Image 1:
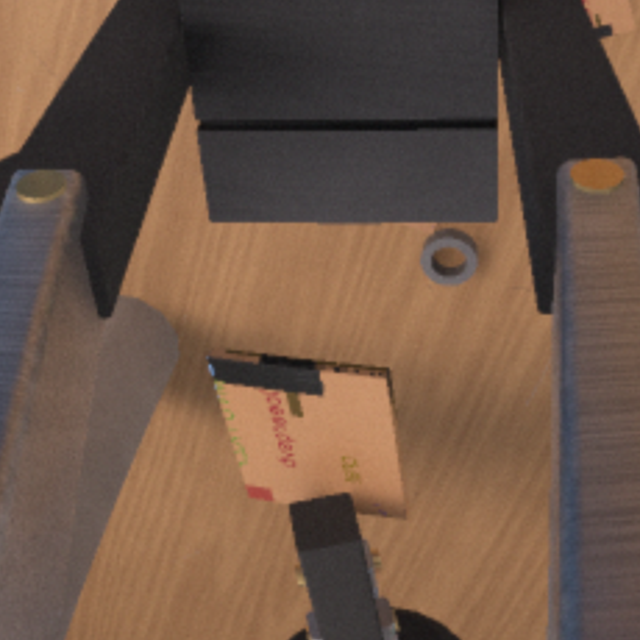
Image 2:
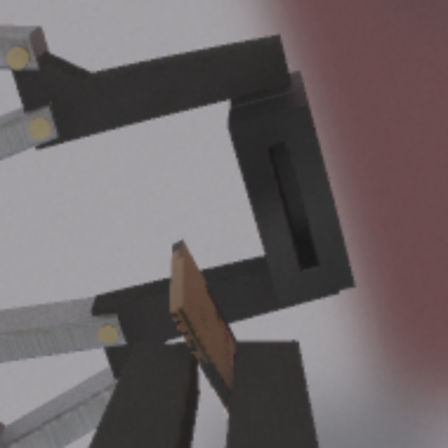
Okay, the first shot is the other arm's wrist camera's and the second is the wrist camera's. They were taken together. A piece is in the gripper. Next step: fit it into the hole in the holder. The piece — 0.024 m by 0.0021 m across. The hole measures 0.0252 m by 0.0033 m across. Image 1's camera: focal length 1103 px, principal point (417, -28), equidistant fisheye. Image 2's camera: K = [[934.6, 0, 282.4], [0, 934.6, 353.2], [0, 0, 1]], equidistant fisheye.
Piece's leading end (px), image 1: (296, 362)
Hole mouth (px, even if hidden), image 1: (356, 190)
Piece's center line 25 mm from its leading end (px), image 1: (322, 477)
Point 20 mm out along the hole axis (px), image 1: (364, 305)
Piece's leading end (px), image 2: (208, 299)
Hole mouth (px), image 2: (293, 208)
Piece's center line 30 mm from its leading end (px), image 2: (213, 372)
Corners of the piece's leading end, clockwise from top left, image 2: (172, 244), (183, 238), (243, 352), (233, 357)
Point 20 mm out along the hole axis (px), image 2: (298, 247)
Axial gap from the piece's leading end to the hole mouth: 14.9 mm
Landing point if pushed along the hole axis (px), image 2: (212, 267)
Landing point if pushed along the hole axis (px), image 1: (285, 272)
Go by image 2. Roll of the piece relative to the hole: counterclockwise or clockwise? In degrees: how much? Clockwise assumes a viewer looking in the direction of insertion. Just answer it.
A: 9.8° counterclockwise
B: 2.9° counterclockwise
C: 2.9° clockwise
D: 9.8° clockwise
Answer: A
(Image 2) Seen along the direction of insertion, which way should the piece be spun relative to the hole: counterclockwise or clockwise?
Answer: It should be spun clockwise.
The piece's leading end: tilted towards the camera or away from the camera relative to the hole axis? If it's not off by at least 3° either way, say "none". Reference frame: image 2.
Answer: Away
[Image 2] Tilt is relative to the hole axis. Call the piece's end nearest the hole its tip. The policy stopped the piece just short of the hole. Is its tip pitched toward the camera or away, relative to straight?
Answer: Its tip is pitched away from the camera.
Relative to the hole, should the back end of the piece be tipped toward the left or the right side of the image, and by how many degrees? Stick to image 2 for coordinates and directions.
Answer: Toward the left side, 4.0 degrees
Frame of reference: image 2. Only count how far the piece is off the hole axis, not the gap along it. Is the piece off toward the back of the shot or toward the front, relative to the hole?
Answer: Toward the back
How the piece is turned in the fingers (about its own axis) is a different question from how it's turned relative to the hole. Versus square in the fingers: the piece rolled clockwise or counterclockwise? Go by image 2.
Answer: Counterclockwise
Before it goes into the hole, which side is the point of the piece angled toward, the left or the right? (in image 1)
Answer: It's angled toward the left.
